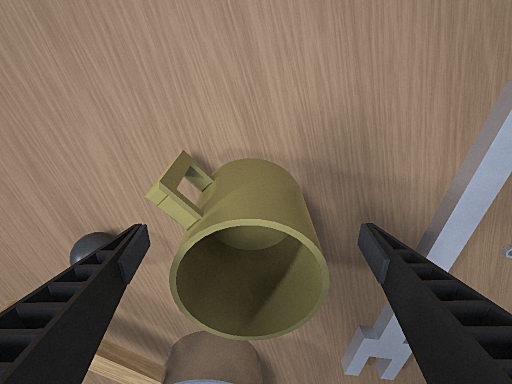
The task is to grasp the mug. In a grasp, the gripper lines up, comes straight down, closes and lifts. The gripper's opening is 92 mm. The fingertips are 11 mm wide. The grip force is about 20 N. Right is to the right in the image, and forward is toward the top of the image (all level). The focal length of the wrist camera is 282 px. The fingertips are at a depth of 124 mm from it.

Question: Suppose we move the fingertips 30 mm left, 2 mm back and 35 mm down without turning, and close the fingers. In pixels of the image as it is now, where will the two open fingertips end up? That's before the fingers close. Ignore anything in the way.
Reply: [115, 201] and [282, 201]

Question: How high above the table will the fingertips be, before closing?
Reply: 58 mm

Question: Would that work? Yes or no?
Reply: No

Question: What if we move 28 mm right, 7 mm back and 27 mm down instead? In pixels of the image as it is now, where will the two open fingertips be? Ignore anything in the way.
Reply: [220, 215] and [391, 215]

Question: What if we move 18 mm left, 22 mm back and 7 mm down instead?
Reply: [124, 263] and [311, 262]
